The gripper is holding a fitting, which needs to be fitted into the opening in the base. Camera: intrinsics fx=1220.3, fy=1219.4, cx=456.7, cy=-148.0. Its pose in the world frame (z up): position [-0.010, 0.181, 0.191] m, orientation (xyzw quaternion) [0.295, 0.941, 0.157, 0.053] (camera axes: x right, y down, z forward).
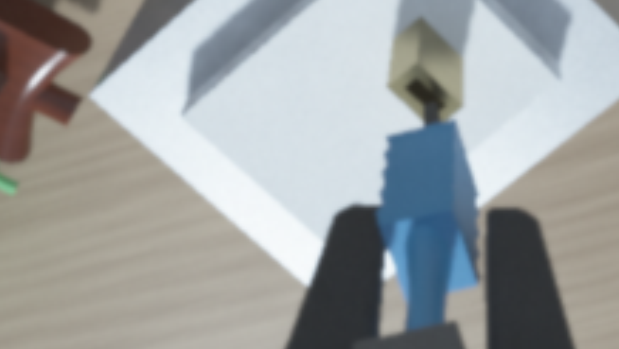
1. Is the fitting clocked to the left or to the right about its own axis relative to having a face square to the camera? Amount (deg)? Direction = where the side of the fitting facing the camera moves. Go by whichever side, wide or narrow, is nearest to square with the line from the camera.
Left, 17.9°

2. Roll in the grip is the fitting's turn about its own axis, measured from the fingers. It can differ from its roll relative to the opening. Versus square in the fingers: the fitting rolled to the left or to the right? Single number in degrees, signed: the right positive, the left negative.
-16.7

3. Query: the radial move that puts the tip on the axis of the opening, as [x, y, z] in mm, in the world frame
[0.1, -2.0, 0.0]

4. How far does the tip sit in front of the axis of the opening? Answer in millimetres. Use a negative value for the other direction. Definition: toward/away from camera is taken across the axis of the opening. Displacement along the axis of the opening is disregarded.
-1.5

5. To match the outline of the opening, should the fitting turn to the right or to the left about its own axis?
Left

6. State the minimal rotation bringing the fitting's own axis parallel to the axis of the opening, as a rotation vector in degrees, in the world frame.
[0, 0, 0]

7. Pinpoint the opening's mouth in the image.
[425, 97]

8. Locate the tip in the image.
[435, 112]

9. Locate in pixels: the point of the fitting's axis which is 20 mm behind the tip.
[430, 214]

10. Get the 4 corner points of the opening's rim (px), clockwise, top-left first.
[403, 88], [416, 77], [446, 106], [433, 116]

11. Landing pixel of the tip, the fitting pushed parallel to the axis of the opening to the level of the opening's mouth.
[435, 108]
